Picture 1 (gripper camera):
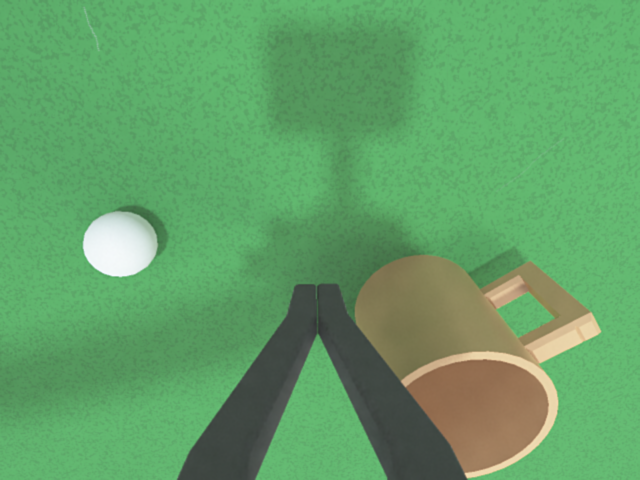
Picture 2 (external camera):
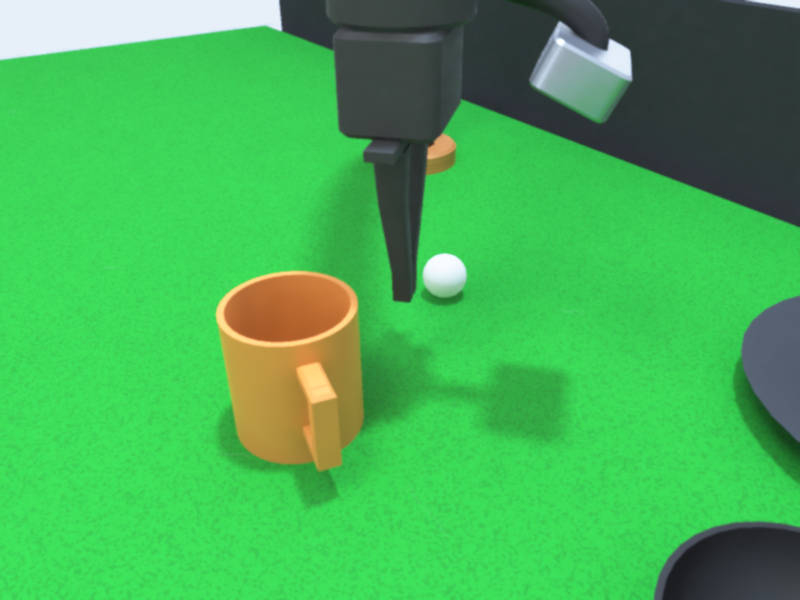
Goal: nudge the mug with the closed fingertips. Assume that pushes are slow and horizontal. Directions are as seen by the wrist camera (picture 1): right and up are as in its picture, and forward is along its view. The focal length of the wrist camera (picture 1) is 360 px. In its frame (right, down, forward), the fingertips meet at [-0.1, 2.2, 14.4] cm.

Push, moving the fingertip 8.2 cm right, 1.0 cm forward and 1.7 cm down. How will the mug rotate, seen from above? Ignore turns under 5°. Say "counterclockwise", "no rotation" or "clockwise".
clockwise

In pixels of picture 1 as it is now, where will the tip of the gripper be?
[510, 331]

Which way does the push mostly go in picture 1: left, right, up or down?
right

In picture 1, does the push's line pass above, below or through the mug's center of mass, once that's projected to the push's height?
Above it
